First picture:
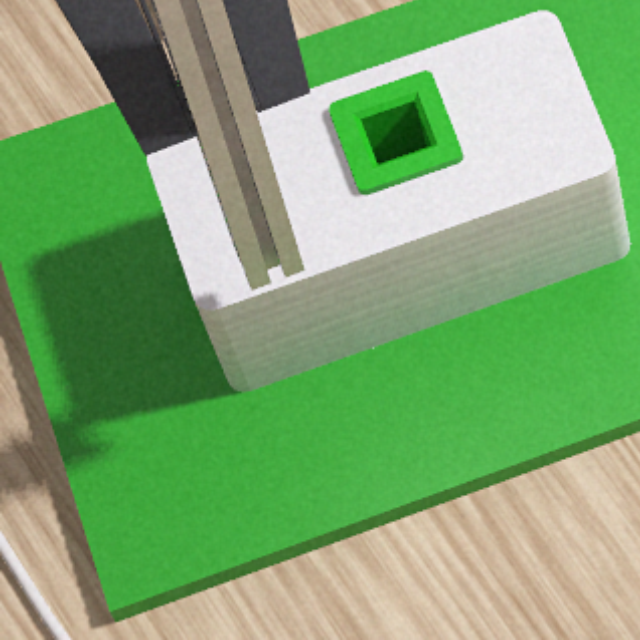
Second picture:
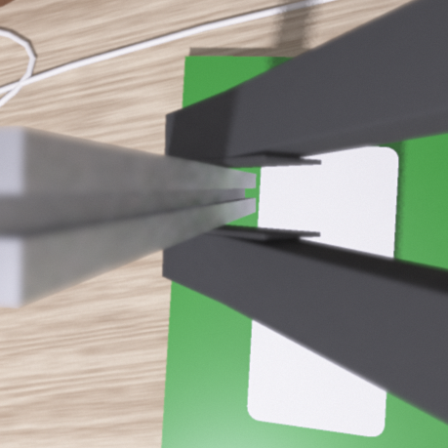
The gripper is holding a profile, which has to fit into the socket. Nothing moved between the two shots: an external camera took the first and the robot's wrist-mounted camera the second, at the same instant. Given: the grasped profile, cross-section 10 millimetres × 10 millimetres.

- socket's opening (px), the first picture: (395, 129)
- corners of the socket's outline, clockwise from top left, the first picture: (359, 116), (413, 97), (430, 143), (376, 161)
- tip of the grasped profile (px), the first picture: (269, 257)

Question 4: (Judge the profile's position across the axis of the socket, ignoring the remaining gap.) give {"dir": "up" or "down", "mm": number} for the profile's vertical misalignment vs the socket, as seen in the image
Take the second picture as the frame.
{"dir": "up", "mm": 31}

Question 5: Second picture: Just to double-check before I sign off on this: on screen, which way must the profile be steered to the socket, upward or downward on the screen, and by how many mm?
Downward, 31 mm
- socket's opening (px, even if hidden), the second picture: (332, 303)
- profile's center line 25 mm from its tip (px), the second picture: (221, 193)
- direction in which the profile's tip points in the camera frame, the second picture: [0.21, 0.01, 0.98]
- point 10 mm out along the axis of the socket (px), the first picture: (387, 102)
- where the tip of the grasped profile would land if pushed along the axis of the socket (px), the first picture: (285, 301)
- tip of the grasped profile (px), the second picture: (236, 192)

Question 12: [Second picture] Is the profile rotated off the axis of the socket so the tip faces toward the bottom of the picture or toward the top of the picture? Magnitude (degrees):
1.1° up

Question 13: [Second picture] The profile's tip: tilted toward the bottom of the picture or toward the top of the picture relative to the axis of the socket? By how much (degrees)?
1.1° up
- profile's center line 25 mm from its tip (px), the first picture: (246, 188)
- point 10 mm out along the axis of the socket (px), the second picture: (333, 309)

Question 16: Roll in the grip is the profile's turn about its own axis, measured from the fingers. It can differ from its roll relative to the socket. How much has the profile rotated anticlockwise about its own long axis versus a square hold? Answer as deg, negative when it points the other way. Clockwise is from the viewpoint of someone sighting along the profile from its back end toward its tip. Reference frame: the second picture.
0.0
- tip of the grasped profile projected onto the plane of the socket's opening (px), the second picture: (244, 193)

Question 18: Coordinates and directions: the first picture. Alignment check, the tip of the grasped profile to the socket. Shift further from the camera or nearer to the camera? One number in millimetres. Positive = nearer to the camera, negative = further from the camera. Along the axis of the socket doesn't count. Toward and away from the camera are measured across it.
-28

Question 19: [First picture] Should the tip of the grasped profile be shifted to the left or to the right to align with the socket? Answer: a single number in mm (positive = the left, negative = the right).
-29

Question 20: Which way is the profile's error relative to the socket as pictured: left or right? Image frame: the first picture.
Left
